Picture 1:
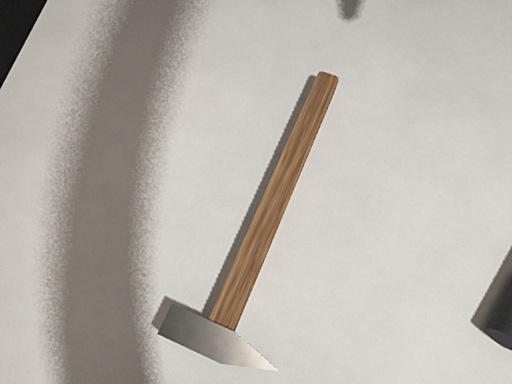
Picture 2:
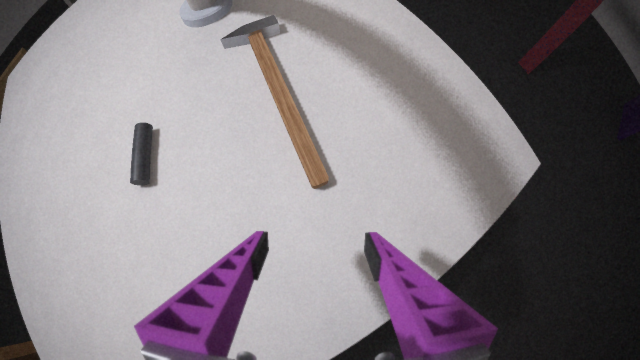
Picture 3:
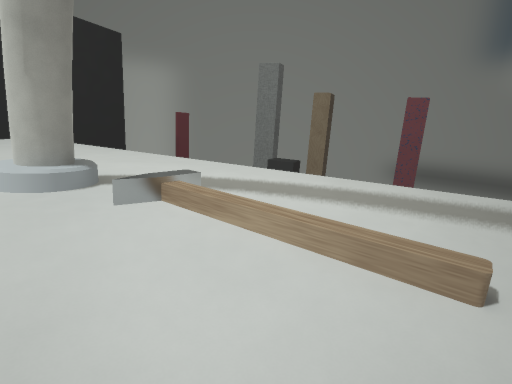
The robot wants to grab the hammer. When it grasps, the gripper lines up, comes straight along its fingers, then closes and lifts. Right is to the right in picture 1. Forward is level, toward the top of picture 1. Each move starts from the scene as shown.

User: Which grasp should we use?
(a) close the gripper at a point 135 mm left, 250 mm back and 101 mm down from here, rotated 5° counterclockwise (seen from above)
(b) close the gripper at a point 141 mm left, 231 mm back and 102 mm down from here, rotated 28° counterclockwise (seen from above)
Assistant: (b)

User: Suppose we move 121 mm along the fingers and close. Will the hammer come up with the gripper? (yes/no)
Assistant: no

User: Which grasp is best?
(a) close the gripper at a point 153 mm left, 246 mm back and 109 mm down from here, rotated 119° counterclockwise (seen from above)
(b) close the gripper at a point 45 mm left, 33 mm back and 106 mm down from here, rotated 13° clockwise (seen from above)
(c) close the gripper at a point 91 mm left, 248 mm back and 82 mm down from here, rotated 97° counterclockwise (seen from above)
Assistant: (a)
